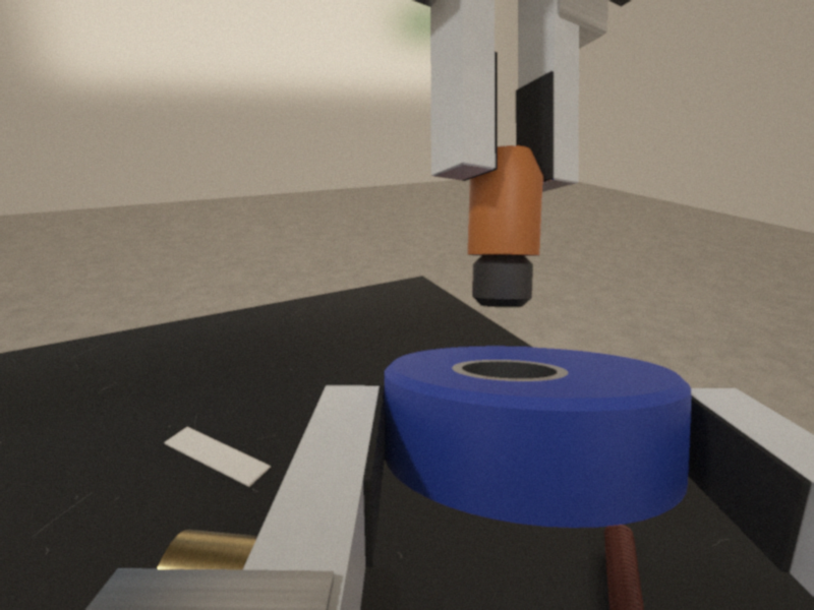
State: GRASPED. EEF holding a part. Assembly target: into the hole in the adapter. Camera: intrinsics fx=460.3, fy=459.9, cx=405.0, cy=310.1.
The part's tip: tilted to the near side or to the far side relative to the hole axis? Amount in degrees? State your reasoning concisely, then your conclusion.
Tip at (501, 306)
30 mm back along its center line: (505, 195)
If it were straight, that would be at (503, 196)
The difference has a component of 0.5 px to the near side
At about 0.68 px/mm, that's 0.5 / 0.68 = 0.7 mm
Its back end leans asin(0.7 / 30) = 1° that way, so its tip points to the far side
Final answer: Far side, 1°
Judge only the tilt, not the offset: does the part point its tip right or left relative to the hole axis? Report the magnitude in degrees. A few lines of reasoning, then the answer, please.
Tip at (501, 306)
30 mm back along its center line: (505, 195)
If it were straight, that would be at (503, 196)
The difference has a component of 2.0 px right
At about 3.76 px/mm, that's 2.0 / 3.76 = 0.5 mm
Its back end leans asin(0.5 / 30) = 1° that way, so its tip points left
Final answer: Left, 1°
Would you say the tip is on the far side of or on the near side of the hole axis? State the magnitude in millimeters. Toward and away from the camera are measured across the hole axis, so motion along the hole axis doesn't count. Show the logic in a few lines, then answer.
Tip at (501, 306), hole at (508, 369)
Gap along the axis ≈ 9.0 mm
Pushed straight in, it lands at (500, 338)
Its miss has a component of 29.3 px to the far side
Scale that way ≈ 0.63 px/mm
Offset = 29.3 / 0.63 = 46.5 mm
Final answer: Far side, 46.5 mm
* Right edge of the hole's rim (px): (557, 371)
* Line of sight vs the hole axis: 80°
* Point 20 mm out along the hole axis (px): (510, 256)
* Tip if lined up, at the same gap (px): (509, 318)
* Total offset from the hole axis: 46.7 mm
